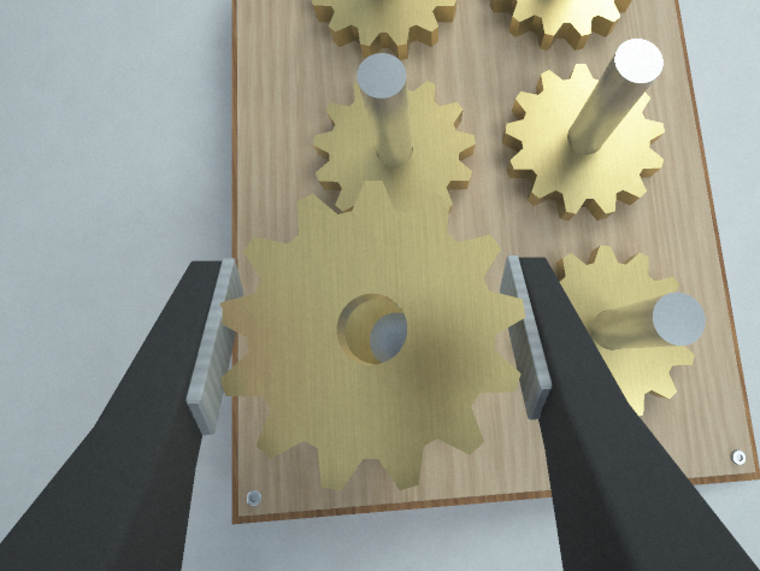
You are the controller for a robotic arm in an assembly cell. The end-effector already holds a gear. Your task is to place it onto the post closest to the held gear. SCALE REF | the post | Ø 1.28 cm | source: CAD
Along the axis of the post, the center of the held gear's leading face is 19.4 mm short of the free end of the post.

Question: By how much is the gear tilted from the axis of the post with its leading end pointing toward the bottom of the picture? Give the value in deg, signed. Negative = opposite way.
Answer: 0
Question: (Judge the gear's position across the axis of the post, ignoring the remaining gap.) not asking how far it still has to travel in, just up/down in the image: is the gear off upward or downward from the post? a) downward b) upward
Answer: b
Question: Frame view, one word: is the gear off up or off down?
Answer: up
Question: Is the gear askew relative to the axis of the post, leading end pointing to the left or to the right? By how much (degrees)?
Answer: 0 degrees
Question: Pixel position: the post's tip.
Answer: (396, 339)
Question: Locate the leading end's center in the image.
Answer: (377, 331)
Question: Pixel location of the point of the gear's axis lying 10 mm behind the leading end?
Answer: (372, 328)
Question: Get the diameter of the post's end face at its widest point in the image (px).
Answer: 55 px
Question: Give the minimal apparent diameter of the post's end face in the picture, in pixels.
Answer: 54 px
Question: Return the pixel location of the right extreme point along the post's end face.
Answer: (423, 339)
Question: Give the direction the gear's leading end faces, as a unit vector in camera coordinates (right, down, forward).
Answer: [-0.02, 0.20, 0.98]
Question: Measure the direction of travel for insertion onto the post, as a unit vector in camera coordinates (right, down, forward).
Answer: [-0.02, 0.20, 0.98]
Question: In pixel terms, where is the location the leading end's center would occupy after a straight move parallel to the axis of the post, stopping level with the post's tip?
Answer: (385, 335)
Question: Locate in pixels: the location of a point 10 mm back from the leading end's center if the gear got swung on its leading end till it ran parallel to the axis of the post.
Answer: (372, 328)
